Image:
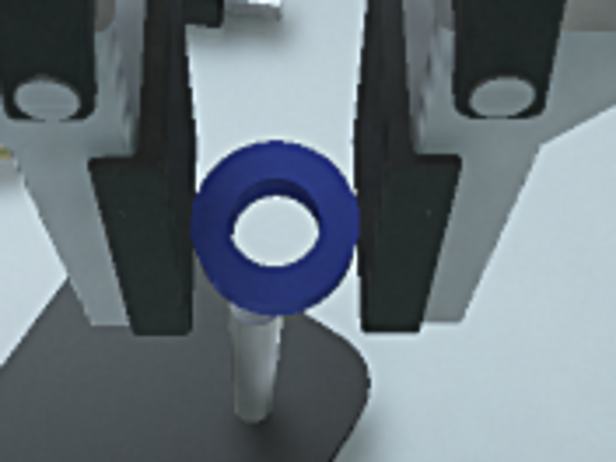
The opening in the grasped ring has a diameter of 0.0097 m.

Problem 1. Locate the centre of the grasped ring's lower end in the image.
(276, 238)
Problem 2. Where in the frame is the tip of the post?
(256, 299)
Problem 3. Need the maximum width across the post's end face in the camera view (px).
55 px
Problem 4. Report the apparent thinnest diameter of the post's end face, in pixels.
52 px
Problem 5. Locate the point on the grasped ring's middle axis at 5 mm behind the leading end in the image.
(275, 226)
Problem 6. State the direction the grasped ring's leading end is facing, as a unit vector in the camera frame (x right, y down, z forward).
[0.02, 0.14, 0.99]
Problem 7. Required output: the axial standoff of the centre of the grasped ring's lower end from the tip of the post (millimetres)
16.3 mm
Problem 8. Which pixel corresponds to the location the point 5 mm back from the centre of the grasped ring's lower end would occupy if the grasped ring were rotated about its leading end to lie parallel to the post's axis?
(277, 221)
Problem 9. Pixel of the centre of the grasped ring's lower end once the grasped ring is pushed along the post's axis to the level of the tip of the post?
(272, 284)
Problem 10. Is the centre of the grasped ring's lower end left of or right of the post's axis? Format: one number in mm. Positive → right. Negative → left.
1.9
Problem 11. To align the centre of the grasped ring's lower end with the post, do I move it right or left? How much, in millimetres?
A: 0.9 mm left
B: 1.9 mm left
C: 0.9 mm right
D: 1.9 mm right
B
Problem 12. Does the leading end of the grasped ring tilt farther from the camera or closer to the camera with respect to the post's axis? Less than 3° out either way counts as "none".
Farther
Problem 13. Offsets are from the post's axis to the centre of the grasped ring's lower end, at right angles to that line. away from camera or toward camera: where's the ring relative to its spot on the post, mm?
away from camera, 2.2 mm
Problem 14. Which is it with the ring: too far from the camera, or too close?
Too far from the camera, 2.2 mm.
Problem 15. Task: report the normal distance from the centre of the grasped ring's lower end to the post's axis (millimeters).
2.9 mm
